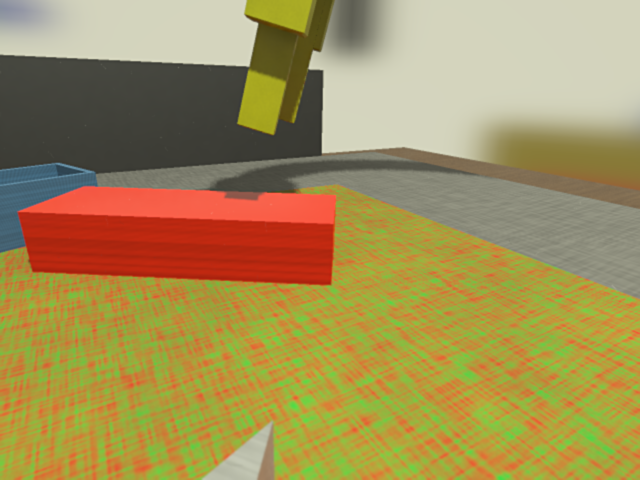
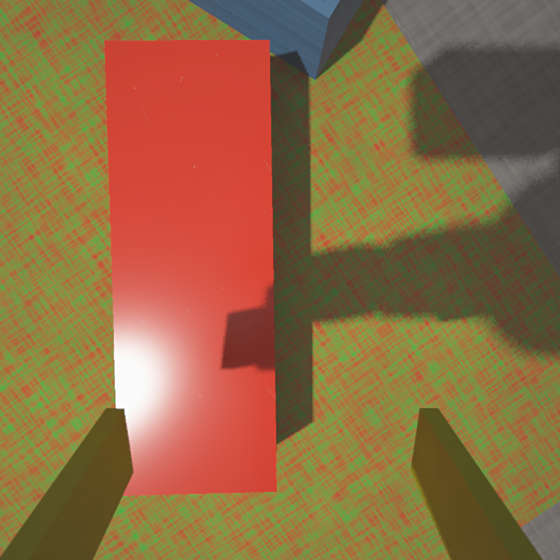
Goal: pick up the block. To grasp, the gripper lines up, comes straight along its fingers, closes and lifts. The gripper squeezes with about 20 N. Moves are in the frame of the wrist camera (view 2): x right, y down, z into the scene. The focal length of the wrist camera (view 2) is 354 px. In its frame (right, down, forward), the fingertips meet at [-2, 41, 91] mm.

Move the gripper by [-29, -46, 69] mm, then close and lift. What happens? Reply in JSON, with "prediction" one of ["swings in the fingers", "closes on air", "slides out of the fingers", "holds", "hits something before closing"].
{"prediction": "holds"}
